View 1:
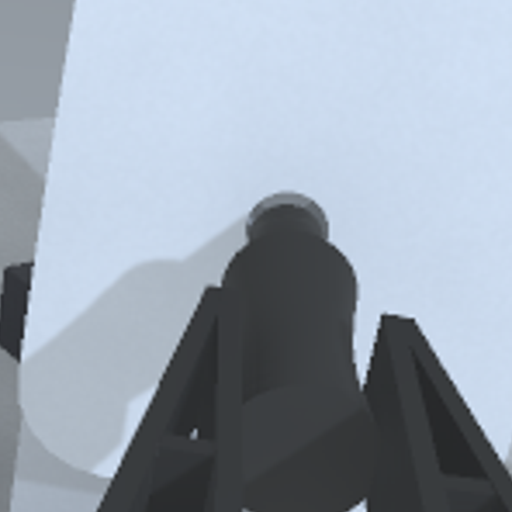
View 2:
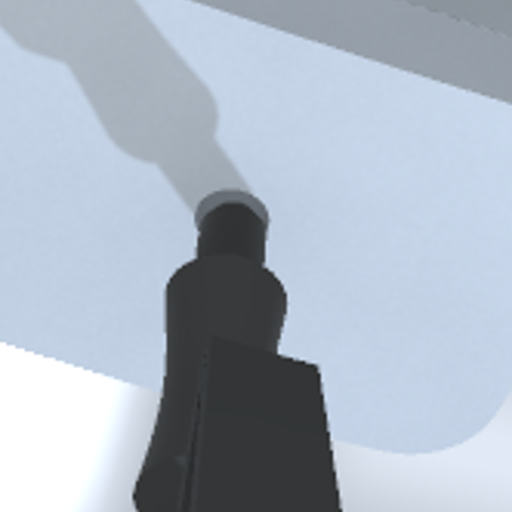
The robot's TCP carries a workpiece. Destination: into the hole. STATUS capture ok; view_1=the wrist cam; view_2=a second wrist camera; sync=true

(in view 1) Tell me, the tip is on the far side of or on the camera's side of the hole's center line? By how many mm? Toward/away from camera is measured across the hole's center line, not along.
Camera's side, 0.2 mm
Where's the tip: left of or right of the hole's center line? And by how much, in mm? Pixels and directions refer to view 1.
Left, 0.2 mm
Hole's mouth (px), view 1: (287, 230)
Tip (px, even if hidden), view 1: (285, 229)
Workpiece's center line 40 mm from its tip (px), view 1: (299, 457)
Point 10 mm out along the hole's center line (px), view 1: (289, 275)
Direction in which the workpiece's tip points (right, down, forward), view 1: [-0.09, -0.27, 0.96]
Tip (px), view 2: (234, 219)
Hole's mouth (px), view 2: (231, 219)
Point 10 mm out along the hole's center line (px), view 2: (226, 278)
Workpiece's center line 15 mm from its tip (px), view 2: (224, 310)
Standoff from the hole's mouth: 0.2 mm
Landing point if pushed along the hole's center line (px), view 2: (234, 218)
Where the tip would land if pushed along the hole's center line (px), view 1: (285, 228)
